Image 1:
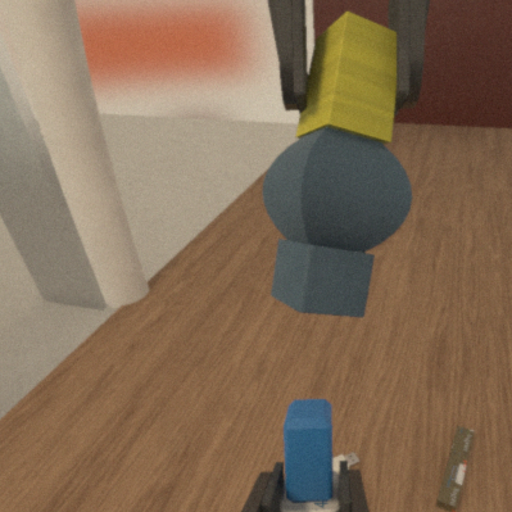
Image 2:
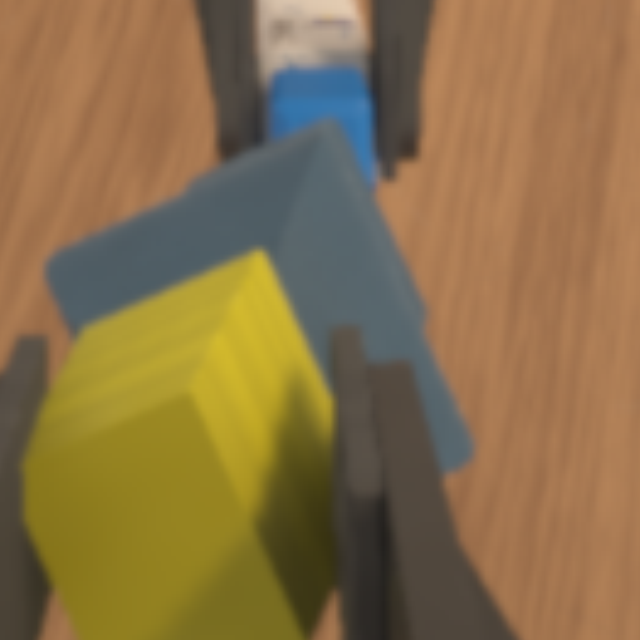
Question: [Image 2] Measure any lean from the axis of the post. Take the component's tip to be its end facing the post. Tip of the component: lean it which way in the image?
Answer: Left
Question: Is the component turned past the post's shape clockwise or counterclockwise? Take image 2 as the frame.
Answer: counterclockwise
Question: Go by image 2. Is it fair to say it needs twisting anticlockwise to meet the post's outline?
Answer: No
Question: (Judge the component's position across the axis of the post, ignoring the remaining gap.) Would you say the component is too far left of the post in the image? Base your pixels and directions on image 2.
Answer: Yes
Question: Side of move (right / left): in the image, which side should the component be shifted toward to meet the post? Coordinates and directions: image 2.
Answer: Right
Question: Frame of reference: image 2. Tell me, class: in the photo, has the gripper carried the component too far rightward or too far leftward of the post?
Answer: It has carried it too far leftward.
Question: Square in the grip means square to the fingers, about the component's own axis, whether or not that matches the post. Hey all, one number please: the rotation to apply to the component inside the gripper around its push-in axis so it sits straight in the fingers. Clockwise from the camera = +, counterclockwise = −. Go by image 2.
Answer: 25°
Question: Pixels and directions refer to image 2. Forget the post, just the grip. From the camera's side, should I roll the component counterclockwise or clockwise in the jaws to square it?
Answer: clockwise
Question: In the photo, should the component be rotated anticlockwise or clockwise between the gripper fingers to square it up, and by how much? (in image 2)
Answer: It should be rotated 25° clockwise between the fingers.
